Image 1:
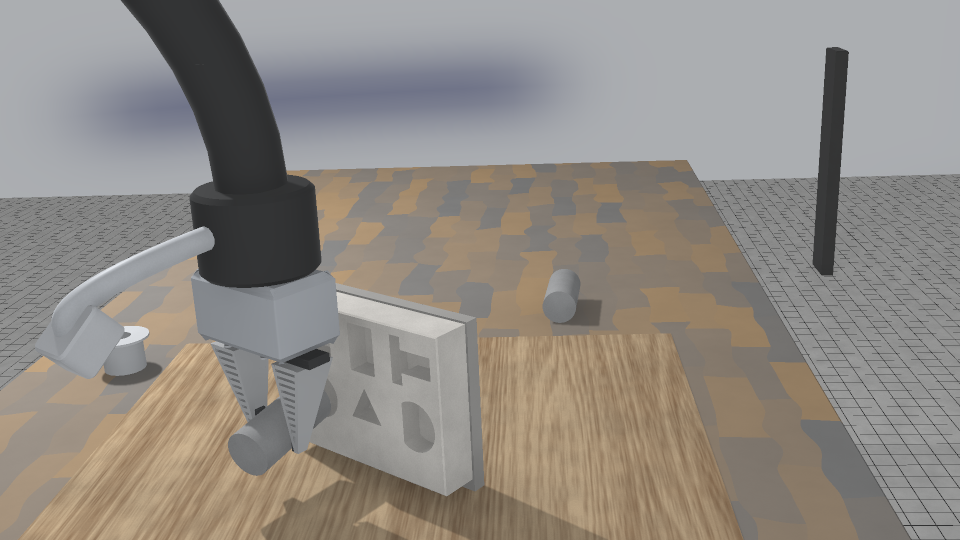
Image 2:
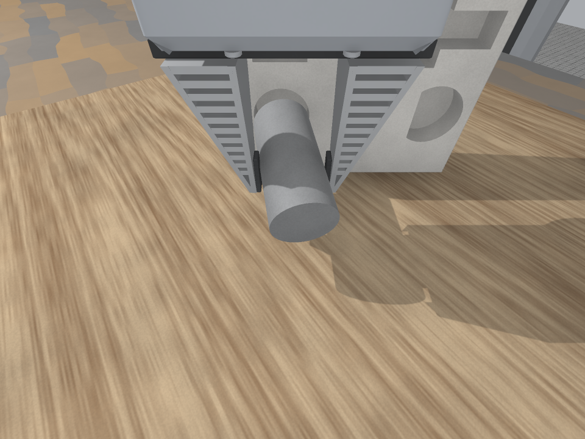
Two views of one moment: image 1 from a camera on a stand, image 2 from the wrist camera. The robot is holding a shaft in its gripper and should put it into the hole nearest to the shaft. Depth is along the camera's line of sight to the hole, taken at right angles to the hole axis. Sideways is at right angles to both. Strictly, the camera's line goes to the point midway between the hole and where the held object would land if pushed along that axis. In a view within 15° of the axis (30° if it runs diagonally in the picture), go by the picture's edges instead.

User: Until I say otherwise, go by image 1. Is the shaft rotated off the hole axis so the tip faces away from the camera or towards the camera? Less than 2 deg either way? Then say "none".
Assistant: Away

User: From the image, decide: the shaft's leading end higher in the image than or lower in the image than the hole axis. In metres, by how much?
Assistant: 0.0000 m

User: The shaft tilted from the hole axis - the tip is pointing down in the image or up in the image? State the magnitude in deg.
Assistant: 11.9 deg up

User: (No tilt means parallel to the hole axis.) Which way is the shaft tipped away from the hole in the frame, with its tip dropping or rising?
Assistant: rising

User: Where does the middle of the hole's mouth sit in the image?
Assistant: [321, 394]

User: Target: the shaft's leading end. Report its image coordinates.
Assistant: [312, 399]

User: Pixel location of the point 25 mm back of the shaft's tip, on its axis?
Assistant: [288, 419]

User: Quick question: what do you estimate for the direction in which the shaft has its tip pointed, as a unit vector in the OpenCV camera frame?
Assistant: [0.47, -0.42, 0.78]

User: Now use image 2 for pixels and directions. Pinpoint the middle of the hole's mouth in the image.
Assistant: [281, 116]

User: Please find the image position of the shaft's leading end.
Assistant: [281, 123]

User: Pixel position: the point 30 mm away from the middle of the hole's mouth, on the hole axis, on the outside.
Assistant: [280, 148]

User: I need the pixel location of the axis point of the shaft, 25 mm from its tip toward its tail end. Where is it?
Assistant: [288, 156]

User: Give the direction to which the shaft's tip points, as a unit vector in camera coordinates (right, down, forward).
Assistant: [-0.17, -0.83, 0.54]

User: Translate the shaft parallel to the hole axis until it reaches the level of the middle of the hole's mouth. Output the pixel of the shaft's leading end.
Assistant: [281, 116]

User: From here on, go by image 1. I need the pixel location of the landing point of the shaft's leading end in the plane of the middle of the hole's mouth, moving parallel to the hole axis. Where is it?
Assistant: [321, 394]
